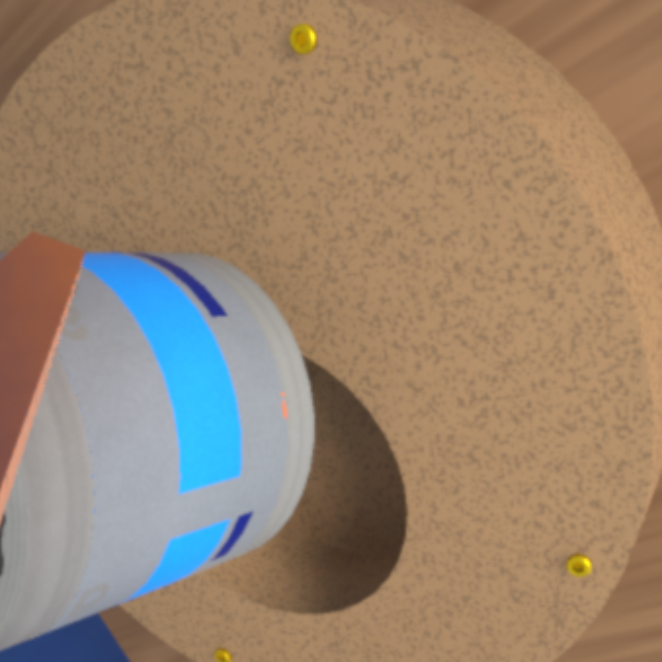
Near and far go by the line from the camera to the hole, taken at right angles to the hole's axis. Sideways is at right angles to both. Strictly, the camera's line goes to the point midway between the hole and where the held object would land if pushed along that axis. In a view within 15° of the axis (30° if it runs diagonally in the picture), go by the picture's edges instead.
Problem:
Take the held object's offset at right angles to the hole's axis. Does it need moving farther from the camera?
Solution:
Yes.

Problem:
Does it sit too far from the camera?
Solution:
No.

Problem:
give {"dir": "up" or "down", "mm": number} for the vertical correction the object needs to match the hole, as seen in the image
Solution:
{"dir": "down", "mm": 20.3}

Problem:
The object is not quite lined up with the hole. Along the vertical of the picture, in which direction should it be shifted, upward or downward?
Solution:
Downward

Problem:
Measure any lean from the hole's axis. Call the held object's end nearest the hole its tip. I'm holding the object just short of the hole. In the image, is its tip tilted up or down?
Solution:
Down
